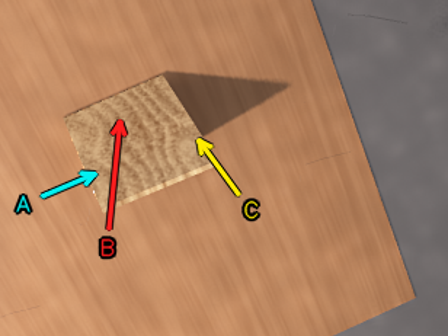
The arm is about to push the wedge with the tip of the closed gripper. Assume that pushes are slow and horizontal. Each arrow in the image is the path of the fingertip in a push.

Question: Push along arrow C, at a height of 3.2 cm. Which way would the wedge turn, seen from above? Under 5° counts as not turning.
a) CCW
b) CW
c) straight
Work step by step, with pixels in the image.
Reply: The push goes from (238, 193) to (199, 140).
In the image, it goes mostly up.
The center of mass is at (135, 148). Projected to the push's height, it's at (141, 153).
The push's line passes right of the center of mass.
Pushing up, right of the center of mass, turns it counterclockwise.
Answer: a
